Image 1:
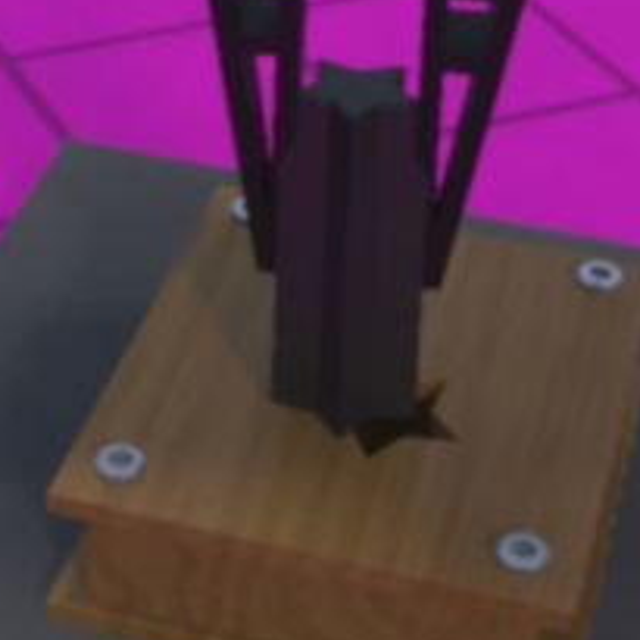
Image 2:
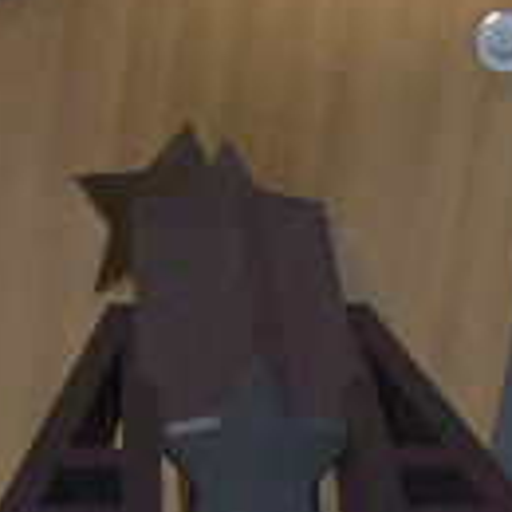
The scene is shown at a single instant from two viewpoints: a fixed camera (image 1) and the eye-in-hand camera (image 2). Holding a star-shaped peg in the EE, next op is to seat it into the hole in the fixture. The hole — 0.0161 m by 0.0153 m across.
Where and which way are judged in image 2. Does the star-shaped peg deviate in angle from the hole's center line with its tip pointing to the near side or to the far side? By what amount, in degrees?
near side, 2°
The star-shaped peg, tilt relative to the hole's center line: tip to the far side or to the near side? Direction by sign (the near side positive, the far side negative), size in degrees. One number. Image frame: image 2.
2
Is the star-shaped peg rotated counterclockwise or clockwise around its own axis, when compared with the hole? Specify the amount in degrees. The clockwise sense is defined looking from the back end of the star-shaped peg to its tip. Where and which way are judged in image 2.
counterclockwise, 9°
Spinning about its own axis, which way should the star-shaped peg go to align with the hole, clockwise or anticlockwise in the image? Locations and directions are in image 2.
It should go clockwise.
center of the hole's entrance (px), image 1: (385, 409)
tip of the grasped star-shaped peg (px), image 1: (344, 400)
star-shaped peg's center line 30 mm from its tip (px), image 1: (356, 128)
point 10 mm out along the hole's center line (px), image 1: (390, 322)
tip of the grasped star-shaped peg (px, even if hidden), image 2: (225, 227)
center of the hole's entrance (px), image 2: (170, 222)
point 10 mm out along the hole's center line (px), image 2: (173, 278)
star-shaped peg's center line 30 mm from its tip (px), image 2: (250, 431)
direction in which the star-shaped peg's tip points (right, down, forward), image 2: [-0.01, -0.27, 0.96]
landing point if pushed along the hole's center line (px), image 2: (225, 226)
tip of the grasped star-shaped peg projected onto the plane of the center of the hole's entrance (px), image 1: (344, 403)
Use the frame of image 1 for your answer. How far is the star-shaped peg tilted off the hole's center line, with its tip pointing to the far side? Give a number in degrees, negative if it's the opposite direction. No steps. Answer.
-2
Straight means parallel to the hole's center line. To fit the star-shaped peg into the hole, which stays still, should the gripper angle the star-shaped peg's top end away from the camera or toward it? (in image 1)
Angle the top end 2 degrees toward the camera.
